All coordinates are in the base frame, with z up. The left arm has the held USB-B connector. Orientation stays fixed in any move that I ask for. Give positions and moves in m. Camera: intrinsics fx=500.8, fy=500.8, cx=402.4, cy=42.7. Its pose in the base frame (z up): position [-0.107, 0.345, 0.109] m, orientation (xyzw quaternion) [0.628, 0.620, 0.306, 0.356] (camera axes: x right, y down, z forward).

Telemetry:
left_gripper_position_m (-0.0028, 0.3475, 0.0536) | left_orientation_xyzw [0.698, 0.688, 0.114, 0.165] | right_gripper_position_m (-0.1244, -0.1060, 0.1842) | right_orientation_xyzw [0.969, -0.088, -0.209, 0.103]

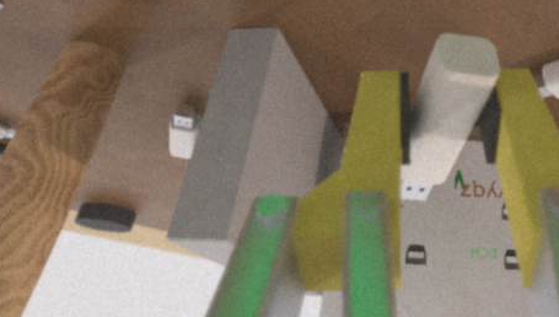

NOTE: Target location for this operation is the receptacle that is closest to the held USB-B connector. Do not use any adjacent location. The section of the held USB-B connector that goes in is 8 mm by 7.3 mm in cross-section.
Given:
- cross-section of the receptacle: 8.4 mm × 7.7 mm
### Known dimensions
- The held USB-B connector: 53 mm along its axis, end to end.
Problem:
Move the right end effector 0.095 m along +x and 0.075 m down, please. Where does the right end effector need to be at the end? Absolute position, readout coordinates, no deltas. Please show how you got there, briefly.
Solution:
Now at (-0.1244, -0.1060, 0.1842)
Move by (0.0950, 0.0000, -0.0750)
x: -0.1244 + 0.0950 = -0.0294
y: -0.1060 + 0.0000 = -0.1060
z: 0.1842 - 0.0750 = 0.1092
Answer: (-0.0294, -0.1060, 0.1092)

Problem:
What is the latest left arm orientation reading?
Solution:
[0.698, 0.688, 0.114, 0.165]
